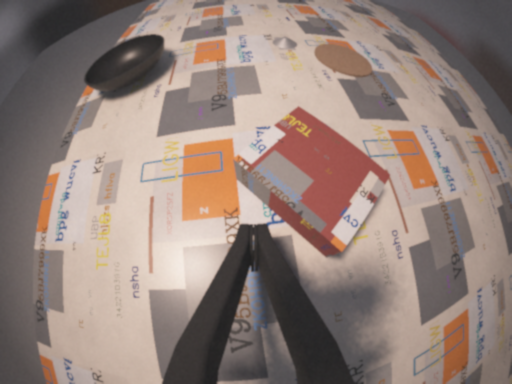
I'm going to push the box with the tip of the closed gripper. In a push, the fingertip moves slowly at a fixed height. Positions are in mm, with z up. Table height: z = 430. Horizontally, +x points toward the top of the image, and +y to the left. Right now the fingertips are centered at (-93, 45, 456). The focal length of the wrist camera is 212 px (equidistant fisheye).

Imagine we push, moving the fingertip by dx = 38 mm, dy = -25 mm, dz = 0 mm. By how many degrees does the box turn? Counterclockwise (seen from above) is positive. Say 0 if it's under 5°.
-8
